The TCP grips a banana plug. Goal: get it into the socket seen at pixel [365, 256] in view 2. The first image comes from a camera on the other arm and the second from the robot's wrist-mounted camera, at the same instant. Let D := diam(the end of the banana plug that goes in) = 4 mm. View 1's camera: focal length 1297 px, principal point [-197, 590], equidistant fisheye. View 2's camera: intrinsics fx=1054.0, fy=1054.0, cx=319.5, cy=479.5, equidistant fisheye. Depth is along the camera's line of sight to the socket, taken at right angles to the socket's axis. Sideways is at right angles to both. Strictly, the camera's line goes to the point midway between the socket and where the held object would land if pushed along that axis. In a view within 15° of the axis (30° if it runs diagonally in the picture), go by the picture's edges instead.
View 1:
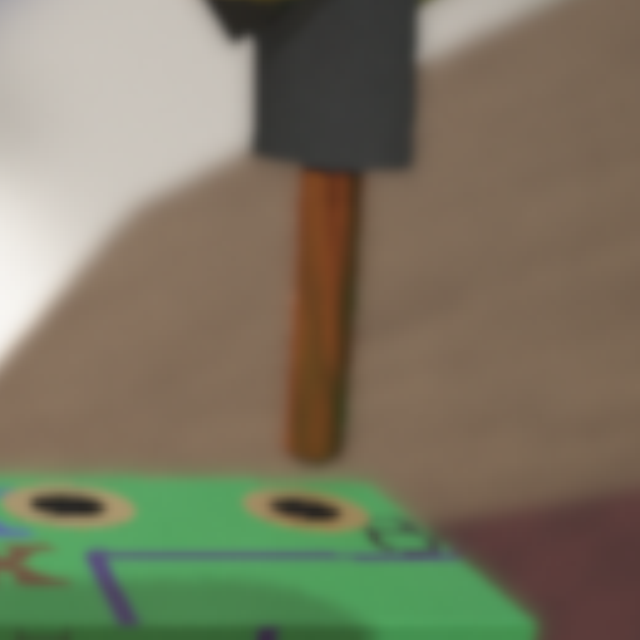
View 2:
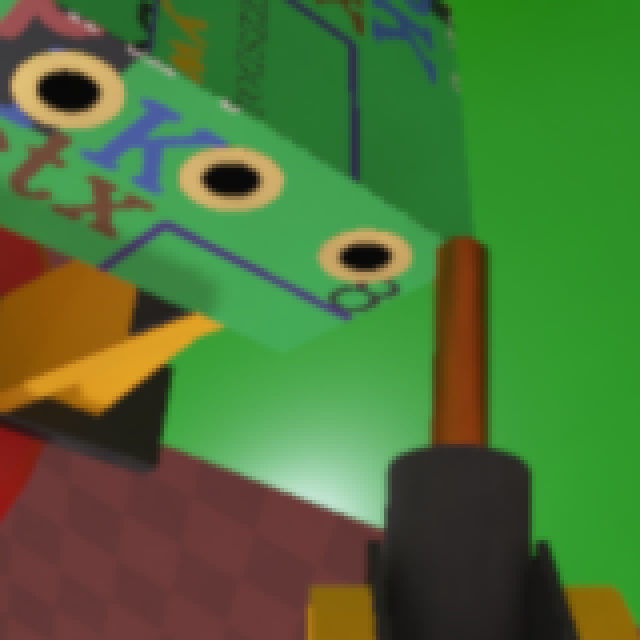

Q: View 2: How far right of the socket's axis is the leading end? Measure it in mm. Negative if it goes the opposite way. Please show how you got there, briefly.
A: Leading end at [462, 246], socket at [365, 256]
Gap along the axis ≈ 0.9 mm
Pushed straight in, it lands at [461, 235]
Its miss has a component of 97.3 px right
Scale that way ≈ 13.29 px/mm
Offset = 97.3 / 13.29 = 7.3 mm
Answer: 7.3

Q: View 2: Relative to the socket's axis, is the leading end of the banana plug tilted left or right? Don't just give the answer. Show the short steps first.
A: Leading end at [462, 246]
20 mm back along its center line: [458, 500]
If it were straight, that would be at [480, 500]
The difference has a component of 21.5 px left
At about 15.19 px/mm, that's 21.5 / 15.19 = 1.4 mm
Its rear end leans asin(1.4 / 20) = 4° that way, so its leading end points right
Answer: Right

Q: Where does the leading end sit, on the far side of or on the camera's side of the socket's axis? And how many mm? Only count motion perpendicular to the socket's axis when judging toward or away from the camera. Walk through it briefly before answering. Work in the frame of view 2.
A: View 2: leading end at [462, 246], socket at [365, 256]
View 1: leading end at [312, 458], socket at [305, 509]
Let g be the gap along the axis, d the offset away from view 2's camera, and s the offset to the right in view 2
s ≈ 7.3 mm
In view 2 it looks -0.7 mm out along the axis: 0.83 g + 0.56 d - 0.03 s = -0.7
In view 1 it looks 0.0 mm across the axis (right is positive): 0.96 d + 0.29 s = 0.0
Solving: g = 0.9 mm, d = -2.2 mm
Answer: Camera's side, 2.2 mm
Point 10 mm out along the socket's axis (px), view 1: [325, 331]
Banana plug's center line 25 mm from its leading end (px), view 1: [335, 38]
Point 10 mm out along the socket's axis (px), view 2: [368, 372]
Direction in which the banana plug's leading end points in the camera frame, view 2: [0.07, -0.93, 0.36]
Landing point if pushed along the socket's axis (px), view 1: [310, 473]

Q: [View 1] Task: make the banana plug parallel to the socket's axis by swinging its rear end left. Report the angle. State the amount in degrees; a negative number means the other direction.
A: -1
